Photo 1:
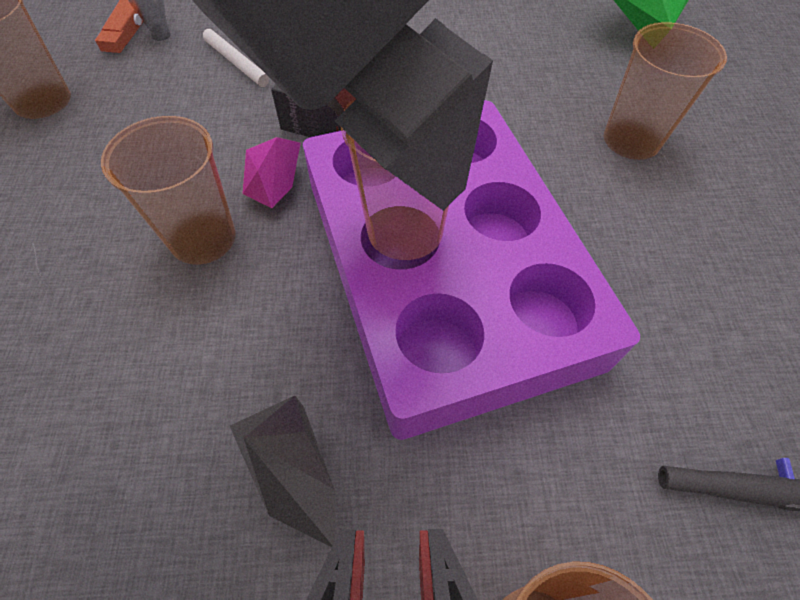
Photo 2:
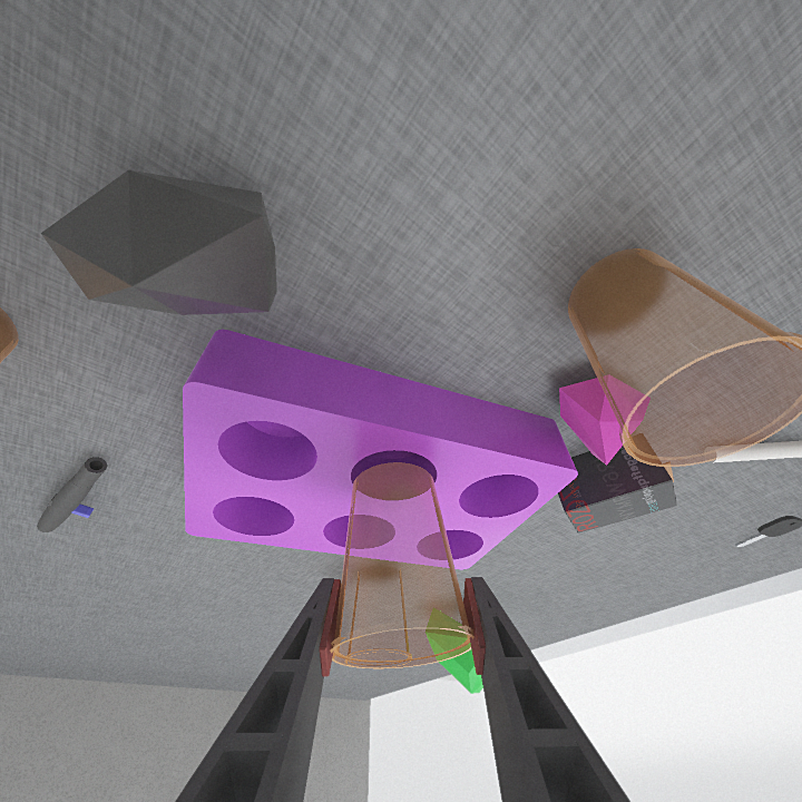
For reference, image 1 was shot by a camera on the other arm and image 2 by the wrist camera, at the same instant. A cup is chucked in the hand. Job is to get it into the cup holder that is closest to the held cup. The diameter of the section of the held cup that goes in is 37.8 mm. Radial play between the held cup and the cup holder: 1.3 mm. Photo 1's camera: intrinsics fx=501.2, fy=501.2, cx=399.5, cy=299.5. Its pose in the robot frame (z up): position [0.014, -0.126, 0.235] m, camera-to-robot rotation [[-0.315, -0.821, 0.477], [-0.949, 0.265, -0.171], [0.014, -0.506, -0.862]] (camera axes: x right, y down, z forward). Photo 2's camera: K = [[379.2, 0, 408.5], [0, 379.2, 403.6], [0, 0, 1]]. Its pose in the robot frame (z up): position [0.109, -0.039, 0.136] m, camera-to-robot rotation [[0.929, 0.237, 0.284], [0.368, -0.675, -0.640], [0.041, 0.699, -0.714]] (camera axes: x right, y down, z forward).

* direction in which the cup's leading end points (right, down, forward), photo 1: [0.01, 0.53, 0.85]
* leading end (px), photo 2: (393, 487)
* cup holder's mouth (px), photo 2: (394, 477)
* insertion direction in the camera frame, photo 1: [-0.01, 0.51, 0.86]
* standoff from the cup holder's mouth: 3.3 mm
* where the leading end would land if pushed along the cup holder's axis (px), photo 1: (405, 234)
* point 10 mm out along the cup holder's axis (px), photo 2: (394, 496)
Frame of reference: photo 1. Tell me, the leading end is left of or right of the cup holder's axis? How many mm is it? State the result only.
right, 2.5 mm
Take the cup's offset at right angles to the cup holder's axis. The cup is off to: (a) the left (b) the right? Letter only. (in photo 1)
b
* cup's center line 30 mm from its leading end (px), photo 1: (405, 186)
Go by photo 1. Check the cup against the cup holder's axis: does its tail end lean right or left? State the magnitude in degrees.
left, 1°
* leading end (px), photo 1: (405, 229)
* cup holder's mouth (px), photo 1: (400, 236)
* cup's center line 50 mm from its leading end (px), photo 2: (400, 601)
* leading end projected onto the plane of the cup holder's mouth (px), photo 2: (393, 481)
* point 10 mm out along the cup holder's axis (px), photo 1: (400, 223)
